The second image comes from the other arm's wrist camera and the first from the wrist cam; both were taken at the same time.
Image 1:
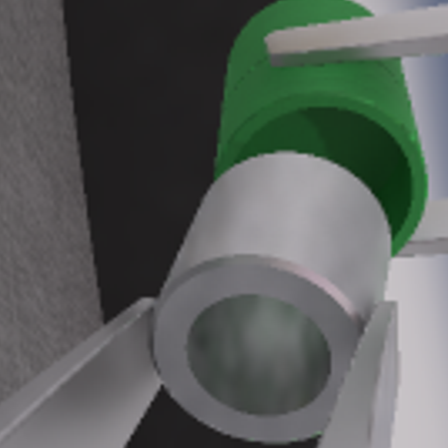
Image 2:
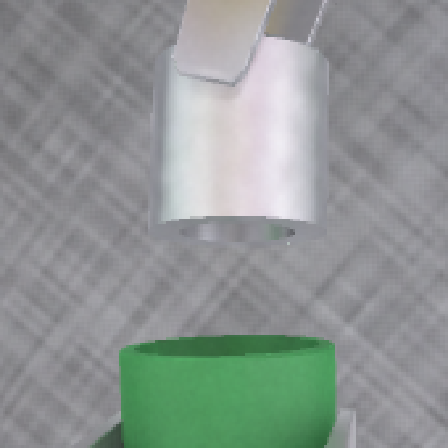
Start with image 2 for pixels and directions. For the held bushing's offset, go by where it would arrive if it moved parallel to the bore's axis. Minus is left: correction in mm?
-1.8 mm

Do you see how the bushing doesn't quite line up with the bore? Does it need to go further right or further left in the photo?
It needs to go further left.

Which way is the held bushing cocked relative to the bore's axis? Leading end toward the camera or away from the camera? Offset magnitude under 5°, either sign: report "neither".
toward

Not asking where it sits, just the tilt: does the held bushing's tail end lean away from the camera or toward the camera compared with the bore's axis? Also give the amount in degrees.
away, 9.2°

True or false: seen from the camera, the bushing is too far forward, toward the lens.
False

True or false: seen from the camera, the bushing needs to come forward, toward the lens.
True

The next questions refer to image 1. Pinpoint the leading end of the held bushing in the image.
[292, 242]

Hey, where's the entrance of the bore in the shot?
[321, 192]

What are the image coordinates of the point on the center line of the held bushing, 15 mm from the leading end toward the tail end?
[273, 304]

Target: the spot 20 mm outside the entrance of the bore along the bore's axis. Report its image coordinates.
[325, 262]

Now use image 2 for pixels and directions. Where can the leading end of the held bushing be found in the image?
[237, 232]

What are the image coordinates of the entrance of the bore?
[226, 345]

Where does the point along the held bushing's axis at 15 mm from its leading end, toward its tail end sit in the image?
[239, 131]

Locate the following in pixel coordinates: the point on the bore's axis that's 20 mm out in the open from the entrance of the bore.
[224, 202]

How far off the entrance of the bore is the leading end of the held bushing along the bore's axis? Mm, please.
15.7 mm

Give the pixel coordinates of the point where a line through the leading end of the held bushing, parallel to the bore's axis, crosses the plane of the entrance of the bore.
[239, 342]

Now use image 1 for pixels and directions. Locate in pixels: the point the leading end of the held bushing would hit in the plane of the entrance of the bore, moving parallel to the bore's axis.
[291, 187]

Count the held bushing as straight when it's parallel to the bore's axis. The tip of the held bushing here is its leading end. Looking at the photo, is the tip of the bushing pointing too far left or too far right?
It's pointing too far right.

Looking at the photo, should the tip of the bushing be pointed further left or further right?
It should be pointed further left.

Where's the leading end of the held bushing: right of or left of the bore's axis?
left

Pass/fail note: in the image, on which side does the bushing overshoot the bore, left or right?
Left

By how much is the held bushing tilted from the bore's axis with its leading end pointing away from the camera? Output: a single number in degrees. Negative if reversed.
-0.5

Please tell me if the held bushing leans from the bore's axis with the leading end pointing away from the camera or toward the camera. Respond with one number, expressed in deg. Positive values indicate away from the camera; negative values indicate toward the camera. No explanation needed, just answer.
-0.5
